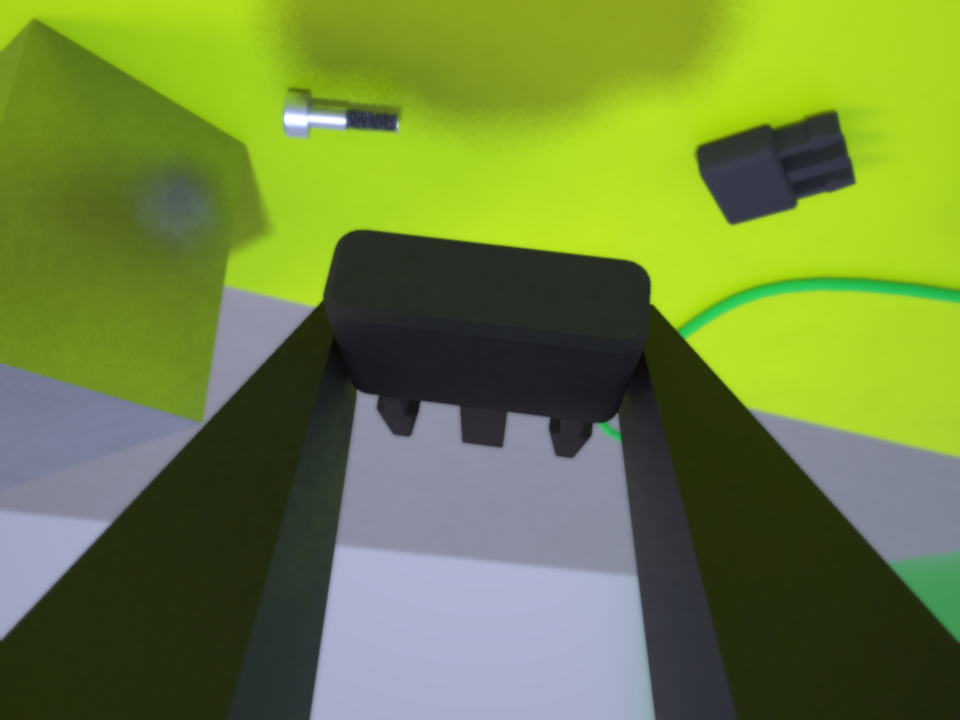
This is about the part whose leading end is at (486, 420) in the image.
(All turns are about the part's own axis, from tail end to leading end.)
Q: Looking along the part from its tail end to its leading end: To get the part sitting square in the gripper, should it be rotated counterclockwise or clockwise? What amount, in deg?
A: counterclockwise, 7°

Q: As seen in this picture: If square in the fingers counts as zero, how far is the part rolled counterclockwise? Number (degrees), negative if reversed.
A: -7

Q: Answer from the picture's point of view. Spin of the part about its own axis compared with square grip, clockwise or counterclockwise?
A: clockwise

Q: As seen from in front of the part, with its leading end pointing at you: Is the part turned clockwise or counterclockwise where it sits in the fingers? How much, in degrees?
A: counterclockwise, 7°
